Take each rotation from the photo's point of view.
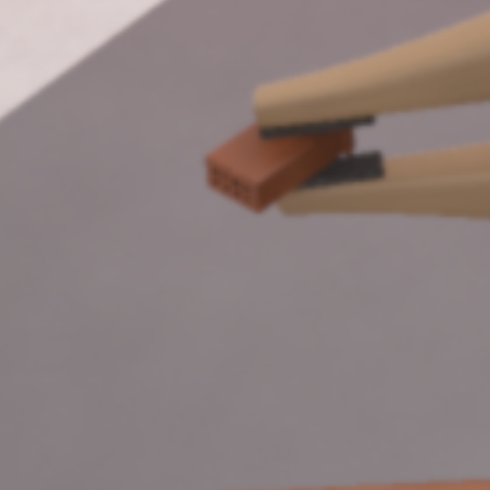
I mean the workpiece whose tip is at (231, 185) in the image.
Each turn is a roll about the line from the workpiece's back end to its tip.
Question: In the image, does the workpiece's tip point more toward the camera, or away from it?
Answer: toward
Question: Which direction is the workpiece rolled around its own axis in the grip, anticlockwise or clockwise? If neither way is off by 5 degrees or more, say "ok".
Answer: clockwise
